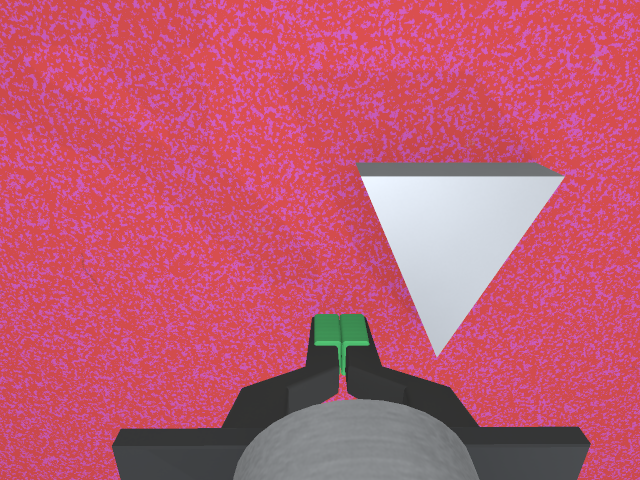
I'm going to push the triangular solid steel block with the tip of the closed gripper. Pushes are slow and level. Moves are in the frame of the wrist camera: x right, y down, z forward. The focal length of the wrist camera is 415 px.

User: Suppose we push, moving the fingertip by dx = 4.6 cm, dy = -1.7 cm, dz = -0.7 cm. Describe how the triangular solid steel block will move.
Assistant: It slides, and turns counterclockwise by about 40° (seen from above).

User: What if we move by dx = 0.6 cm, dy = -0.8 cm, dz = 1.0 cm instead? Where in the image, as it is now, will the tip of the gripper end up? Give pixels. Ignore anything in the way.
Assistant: (353, 304)

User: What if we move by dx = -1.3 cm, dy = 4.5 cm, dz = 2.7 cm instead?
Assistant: (305, 417)
